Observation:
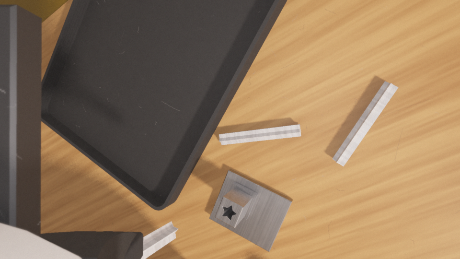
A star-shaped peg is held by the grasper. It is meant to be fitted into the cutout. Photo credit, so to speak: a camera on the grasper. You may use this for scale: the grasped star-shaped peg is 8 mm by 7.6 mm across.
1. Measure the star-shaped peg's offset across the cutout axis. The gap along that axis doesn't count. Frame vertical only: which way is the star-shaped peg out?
Toward the top

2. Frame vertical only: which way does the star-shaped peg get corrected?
Toward the bottom

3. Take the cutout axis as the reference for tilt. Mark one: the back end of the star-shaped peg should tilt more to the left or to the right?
right

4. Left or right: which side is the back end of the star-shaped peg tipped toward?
Left

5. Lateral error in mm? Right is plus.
-13.6 mm

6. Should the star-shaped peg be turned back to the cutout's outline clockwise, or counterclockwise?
clockwise

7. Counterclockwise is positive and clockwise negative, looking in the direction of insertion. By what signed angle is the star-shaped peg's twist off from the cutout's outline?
+22°
